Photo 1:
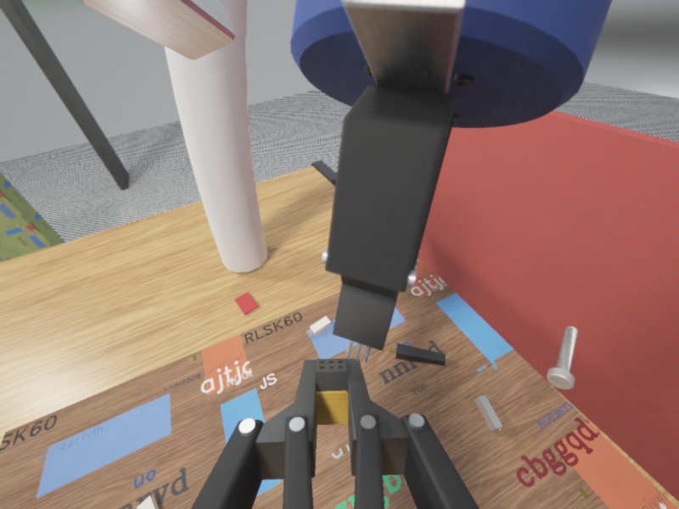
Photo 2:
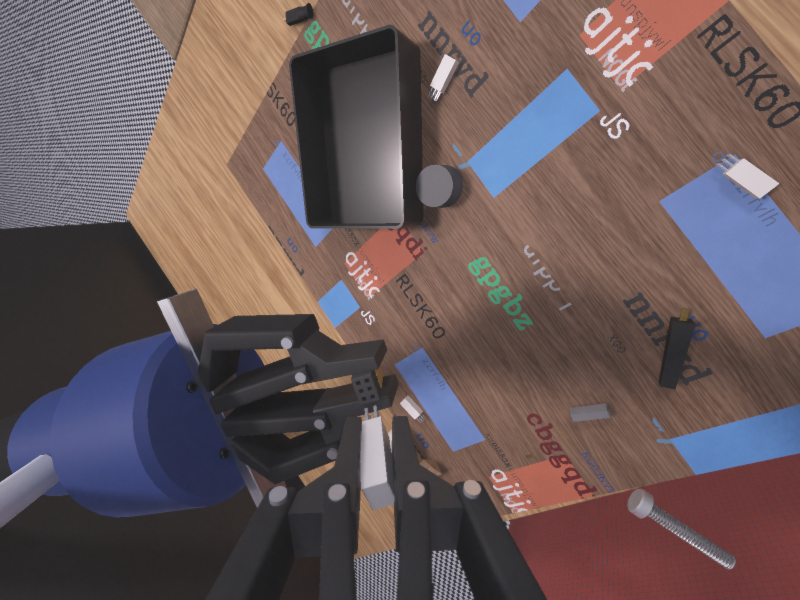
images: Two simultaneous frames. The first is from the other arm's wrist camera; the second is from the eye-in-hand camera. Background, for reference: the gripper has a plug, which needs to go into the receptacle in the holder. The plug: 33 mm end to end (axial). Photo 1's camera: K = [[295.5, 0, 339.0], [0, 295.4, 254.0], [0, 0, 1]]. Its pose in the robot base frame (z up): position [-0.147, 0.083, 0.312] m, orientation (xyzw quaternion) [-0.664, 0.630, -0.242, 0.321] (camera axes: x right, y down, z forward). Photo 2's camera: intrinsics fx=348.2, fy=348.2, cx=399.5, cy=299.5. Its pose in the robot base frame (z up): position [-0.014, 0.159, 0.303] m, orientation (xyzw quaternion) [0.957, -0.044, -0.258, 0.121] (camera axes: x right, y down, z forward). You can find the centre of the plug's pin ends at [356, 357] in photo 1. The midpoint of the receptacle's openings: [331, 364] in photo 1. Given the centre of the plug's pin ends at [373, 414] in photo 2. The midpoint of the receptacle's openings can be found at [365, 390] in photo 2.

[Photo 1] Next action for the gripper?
Tilt the plug's rear end 15° to the left and 3° toward the viewer, pivoting on its leading end. Shift the plug 0.009 m to the left and 0.001 m toward the viewer. Then guide it straight in.
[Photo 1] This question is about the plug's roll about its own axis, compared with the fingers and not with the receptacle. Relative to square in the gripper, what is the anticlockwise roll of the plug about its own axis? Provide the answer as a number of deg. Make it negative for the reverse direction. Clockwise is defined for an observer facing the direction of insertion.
+17
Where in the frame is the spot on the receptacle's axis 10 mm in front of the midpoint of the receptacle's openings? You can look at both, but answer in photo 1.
[331, 340]
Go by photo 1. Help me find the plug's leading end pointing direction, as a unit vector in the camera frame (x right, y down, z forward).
[-0.25, 0.95, 0.18]
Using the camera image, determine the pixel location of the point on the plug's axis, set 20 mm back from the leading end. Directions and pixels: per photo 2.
[376, 458]
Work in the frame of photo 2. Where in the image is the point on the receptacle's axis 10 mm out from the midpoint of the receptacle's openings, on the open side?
[363, 403]
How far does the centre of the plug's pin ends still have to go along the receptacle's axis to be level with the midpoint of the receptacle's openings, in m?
0.003 m
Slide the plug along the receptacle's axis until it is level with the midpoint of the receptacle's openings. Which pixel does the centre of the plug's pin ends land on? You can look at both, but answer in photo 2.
[373, 410]
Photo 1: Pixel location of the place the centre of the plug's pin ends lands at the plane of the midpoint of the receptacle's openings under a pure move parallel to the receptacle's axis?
[356, 363]
